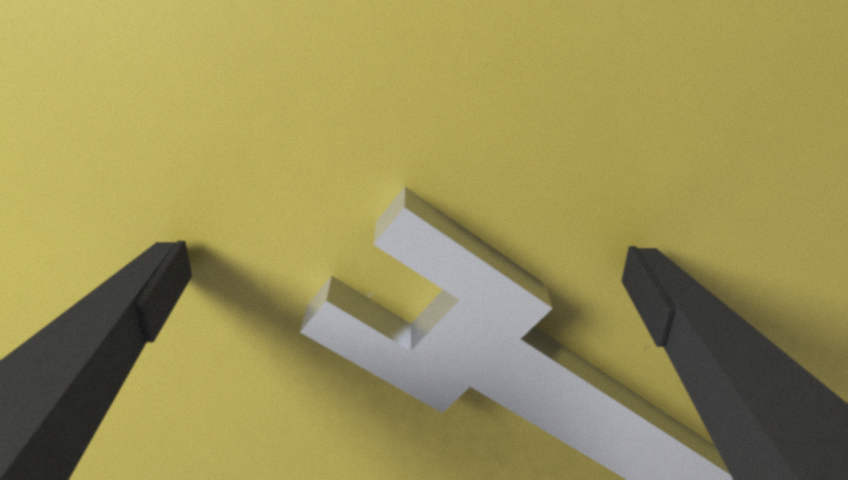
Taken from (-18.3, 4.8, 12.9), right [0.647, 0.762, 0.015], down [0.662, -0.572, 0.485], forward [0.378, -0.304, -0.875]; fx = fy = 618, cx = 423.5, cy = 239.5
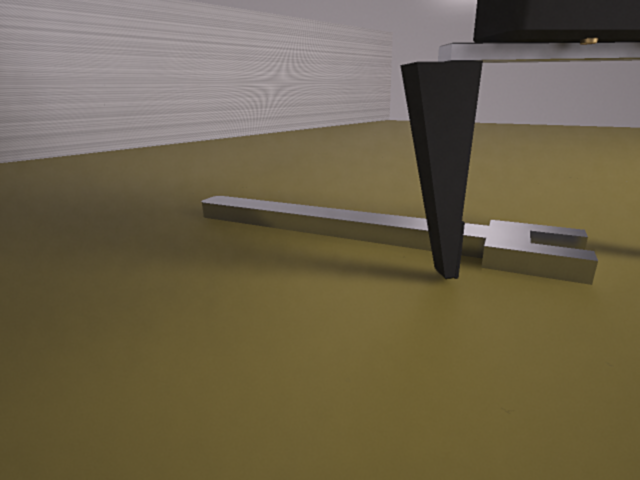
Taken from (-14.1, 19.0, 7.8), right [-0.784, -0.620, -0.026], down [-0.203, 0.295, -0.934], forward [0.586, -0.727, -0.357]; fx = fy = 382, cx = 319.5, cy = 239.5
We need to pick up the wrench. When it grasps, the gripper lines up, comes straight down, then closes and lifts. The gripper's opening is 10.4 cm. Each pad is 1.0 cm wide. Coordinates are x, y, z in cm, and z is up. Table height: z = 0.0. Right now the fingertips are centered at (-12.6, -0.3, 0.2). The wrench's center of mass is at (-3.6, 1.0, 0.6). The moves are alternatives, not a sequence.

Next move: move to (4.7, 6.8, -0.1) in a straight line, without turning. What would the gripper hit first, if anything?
The wrench

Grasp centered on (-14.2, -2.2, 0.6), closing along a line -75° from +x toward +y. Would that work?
No

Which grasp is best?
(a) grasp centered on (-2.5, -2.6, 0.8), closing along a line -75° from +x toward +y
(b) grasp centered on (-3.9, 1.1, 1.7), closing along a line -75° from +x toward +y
(a)

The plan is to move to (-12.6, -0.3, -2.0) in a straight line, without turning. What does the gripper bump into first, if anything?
The table

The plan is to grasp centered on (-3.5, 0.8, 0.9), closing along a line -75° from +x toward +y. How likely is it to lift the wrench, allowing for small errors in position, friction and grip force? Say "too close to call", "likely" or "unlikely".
too close to call

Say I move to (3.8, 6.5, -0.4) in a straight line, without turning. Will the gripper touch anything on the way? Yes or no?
Yes

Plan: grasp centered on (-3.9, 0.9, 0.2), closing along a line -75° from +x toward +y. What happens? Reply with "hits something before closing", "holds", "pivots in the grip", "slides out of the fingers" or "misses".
holds
